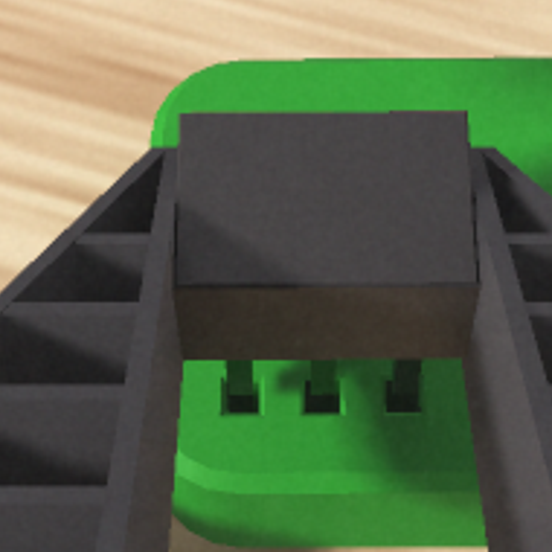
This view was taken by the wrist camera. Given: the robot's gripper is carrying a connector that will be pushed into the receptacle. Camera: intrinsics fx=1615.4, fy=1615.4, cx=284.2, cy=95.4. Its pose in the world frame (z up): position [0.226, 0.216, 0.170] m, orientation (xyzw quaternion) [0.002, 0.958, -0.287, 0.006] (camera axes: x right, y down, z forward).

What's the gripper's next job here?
It's lined up and straight, so slide it straight in.
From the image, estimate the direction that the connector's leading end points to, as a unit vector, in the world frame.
[0.00, 0.00, -1.00]
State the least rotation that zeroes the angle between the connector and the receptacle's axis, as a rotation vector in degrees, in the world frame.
[0, 0, 0]
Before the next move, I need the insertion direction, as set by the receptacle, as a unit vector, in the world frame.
[0.00, 0.00, -1.00]
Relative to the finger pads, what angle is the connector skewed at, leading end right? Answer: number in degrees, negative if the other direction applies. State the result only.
1
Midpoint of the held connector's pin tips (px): [322, 345]
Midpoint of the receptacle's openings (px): [322, 358]
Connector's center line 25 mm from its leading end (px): [324, 223]
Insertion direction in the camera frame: [0.01, 0.55, 0.84]
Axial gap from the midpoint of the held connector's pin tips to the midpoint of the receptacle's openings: 3.7 mm
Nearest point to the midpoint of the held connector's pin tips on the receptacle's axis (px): [322, 342]
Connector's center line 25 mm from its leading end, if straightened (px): [324, 223]
